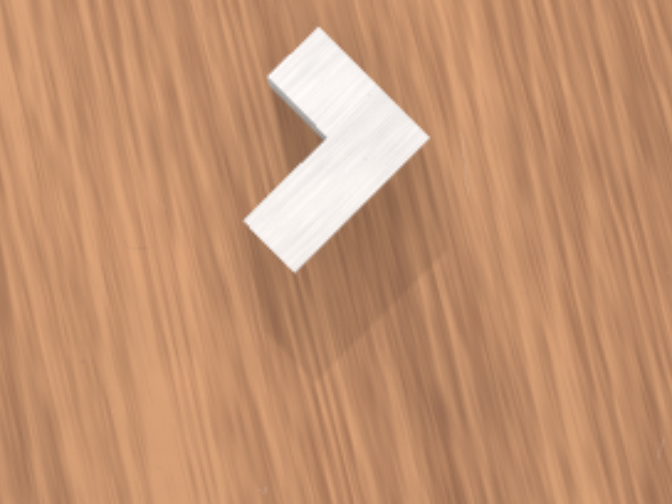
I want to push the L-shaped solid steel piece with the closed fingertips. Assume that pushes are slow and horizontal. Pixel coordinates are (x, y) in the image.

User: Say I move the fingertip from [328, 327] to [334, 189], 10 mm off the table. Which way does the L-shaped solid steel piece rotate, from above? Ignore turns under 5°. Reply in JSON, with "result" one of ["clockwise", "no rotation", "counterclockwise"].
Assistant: {"result": "clockwise"}
